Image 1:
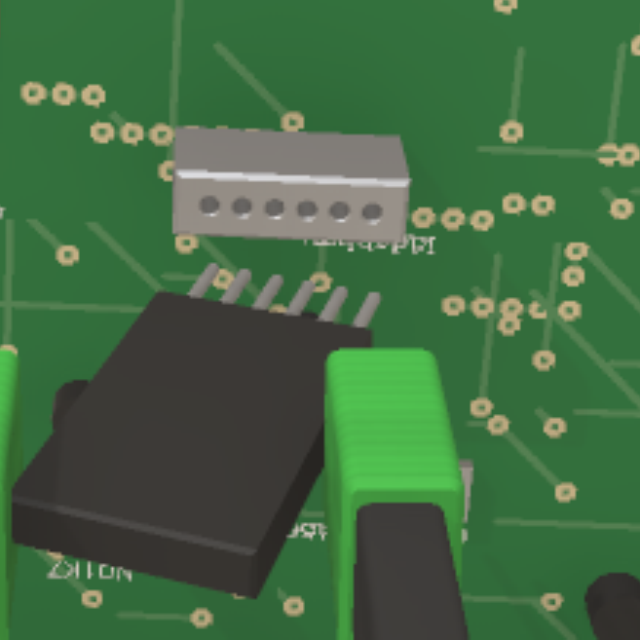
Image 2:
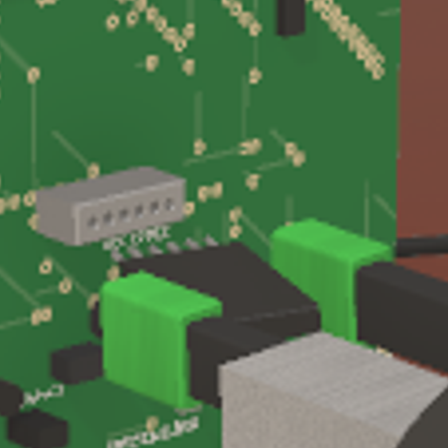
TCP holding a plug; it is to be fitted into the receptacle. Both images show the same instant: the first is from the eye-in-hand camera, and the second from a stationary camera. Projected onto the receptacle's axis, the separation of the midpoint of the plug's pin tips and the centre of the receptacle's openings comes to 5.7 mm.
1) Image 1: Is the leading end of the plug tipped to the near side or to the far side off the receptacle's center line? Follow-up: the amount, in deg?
3 deg to the far side
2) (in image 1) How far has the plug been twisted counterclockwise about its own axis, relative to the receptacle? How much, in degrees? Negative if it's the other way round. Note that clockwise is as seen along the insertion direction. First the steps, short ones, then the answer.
Across its leading end, its midline runs from x=209, y=268 to x=378, y=298
Matched to the receptacle, that would run from x=209, y=264 to x=378, y=302
So it's rolled about 3° counterclockwise
So: 3
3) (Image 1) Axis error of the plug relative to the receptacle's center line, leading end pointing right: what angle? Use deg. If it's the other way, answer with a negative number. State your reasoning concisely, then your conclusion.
Leading end at x=293, y=283
30 mm back along its center line: x=154, y=505
If it were straight, that would be at x=319, y=528
The difference has a component of 162.2 px left
At about 16.02 px/mm, that's 162.2 / 16.02 = 10.1 mm
Its back end leans asin(10.1 / 30) = 20° that way, so its leading end points right
So: 20
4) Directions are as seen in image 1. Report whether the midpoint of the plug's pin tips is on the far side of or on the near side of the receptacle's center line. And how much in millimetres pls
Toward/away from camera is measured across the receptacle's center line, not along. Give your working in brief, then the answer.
Image 1: leading end at x=293, y=283, receptacle at x=290, y=209
Image 2: leading end at x=160, y=246, receptacle at x=132, y=213
Let g be the gap along the axis, d the offset away from image 1's camera, and s the offset to the right in image 1
s ≈ -0.5 mm
In image 1 it looks 5.4 mm out along the axis: 0.47 g + 0.88 d = 5.4
In image 2 it looks 4.9 mm out along the axis: 0.67 g + 0.43 d + 0.6 s = 4.9
Solving: g = 5.8 mm, d = 3.0 mm
So: 3.0 mm to the far side
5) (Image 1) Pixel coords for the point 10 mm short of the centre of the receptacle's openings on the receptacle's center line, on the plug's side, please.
x=298, y=274
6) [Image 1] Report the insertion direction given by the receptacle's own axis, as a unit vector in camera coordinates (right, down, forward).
[0.00, -0.32, 0.95]
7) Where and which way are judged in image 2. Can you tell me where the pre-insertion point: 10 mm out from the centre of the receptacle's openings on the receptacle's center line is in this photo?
x=182, y=231
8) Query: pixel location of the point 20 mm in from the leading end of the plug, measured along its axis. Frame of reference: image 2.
x=215, y=293
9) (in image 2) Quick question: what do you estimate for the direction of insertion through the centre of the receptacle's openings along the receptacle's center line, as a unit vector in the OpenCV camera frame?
[-0.67, -0.27, 0.69]
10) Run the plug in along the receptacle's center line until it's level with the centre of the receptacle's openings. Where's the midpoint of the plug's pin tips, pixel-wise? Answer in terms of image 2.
x=132, y=236
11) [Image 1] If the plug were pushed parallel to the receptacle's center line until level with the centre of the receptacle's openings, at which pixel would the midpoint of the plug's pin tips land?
x=289, y=245
